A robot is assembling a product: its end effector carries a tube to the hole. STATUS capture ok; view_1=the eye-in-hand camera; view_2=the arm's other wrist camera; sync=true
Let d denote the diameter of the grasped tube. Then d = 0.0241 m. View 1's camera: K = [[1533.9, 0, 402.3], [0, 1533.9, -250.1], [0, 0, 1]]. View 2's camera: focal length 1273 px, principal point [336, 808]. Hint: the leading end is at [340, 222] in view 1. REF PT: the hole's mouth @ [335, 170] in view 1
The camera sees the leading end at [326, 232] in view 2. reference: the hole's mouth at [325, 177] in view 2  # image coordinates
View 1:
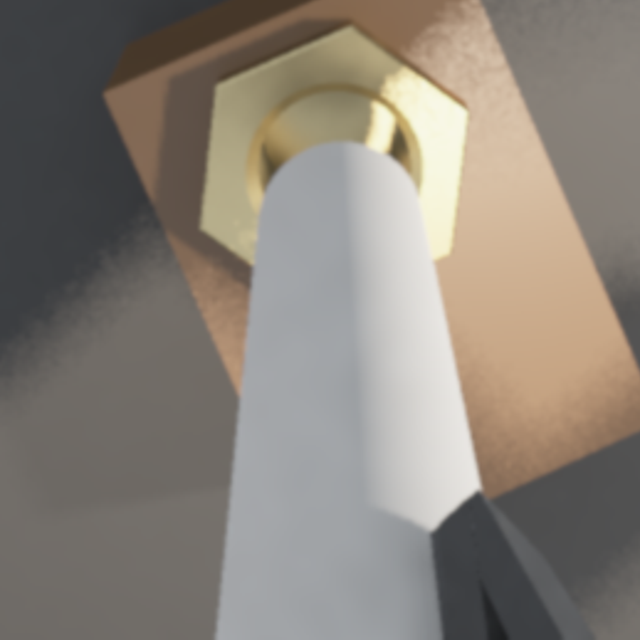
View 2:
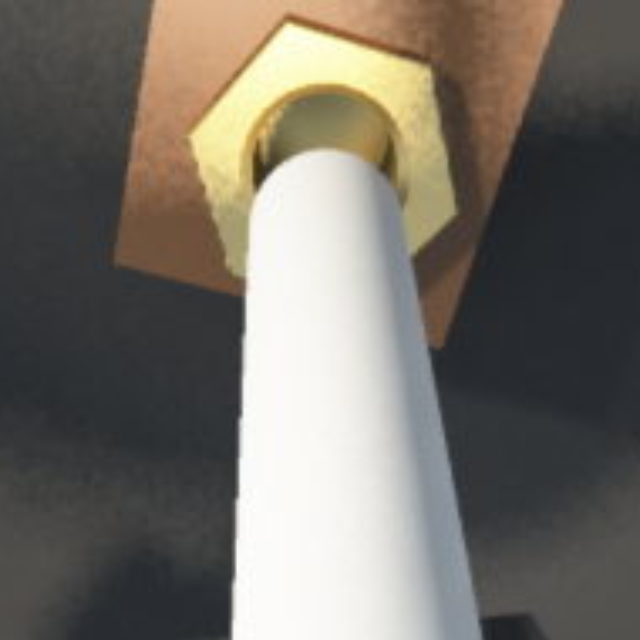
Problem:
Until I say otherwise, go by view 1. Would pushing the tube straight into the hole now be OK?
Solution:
Yes. It's lined up and straight, so push it straight in.
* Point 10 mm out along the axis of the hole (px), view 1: [336, 190]
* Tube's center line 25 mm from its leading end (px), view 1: [344, 289]
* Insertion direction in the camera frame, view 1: [-0.07, -0.04, 1.00]
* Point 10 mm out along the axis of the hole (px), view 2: [326, 198]
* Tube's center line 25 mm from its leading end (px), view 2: [331, 299]
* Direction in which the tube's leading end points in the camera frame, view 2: [-0.03, -0.70, 0.71]
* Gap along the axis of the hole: 25 mm
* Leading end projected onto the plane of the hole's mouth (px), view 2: [323, 177]
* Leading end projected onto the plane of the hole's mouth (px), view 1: [336, 169]
